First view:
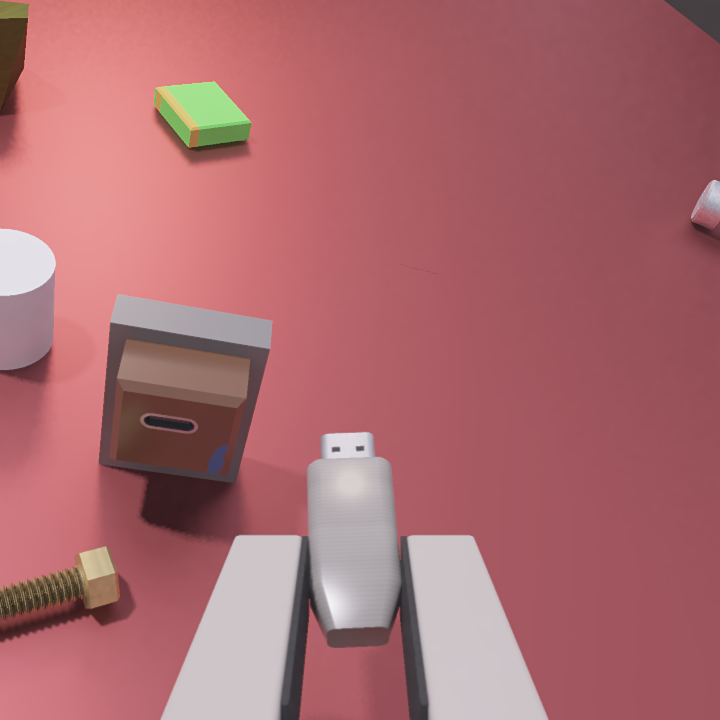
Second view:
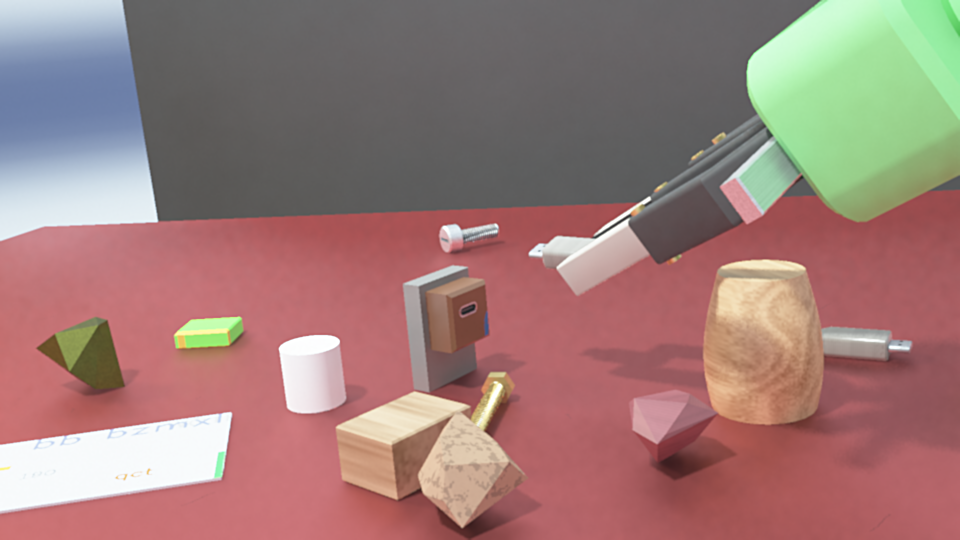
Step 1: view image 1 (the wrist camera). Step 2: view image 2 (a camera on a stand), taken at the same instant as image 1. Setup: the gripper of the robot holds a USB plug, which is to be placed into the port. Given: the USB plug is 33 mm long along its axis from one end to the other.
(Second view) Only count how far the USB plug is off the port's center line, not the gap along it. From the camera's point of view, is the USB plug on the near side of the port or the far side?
The far side.
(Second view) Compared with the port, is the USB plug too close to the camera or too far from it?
Too far
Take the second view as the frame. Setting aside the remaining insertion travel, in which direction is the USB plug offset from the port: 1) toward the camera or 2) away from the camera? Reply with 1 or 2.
2
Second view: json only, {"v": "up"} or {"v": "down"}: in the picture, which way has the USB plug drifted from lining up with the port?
{"v": "up"}
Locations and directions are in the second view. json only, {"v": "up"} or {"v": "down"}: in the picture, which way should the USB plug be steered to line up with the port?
{"v": "down"}
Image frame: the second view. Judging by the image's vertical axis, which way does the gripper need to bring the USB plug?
Down
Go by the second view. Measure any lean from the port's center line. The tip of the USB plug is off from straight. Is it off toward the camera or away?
toward
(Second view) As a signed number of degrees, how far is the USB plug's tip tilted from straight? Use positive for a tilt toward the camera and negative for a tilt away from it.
+2°
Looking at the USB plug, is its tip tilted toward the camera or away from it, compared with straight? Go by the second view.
toward
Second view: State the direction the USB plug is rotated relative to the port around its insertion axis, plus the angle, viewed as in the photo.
counterclockwise, 14°
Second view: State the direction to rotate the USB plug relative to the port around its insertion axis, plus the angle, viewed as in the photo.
clockwise, 14°
